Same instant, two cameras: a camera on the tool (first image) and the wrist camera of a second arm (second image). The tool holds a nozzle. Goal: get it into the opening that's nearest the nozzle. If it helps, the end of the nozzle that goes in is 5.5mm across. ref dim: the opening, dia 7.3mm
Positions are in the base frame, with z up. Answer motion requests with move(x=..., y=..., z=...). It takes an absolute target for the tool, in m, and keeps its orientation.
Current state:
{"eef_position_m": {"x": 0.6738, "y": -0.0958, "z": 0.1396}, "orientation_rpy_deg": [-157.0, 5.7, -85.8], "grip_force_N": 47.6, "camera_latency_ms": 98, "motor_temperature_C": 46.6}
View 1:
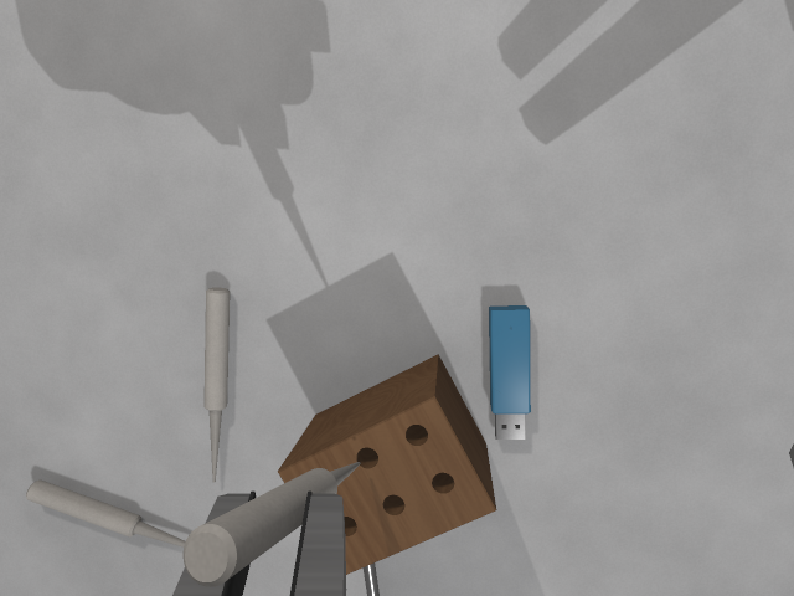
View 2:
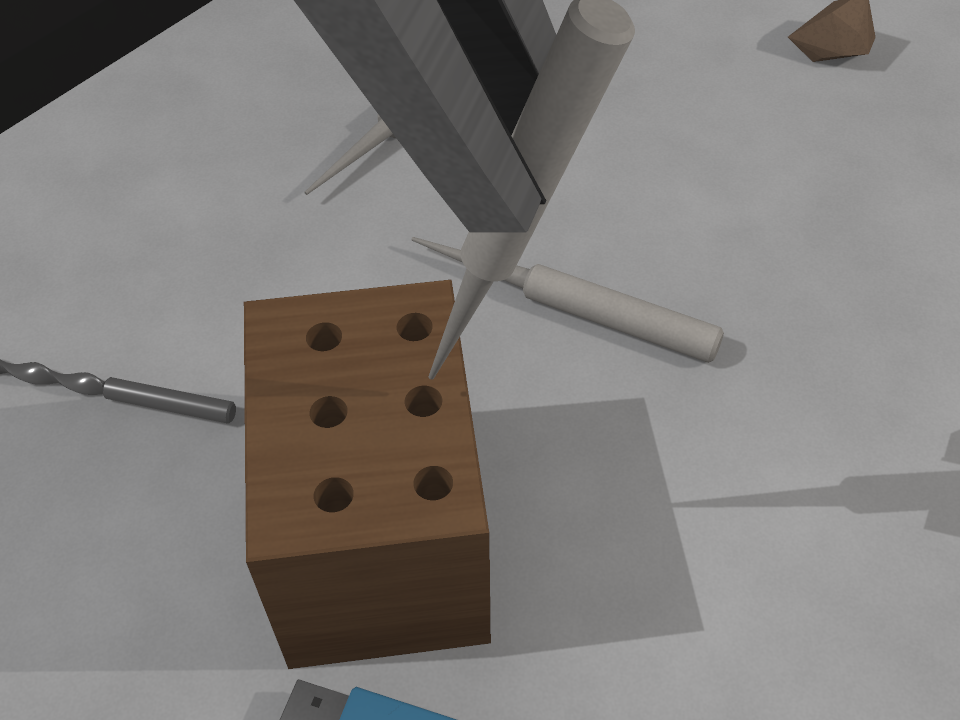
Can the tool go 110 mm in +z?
move(x=0.6738, y=-0.0958, z=0.2496)
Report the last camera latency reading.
98 ms
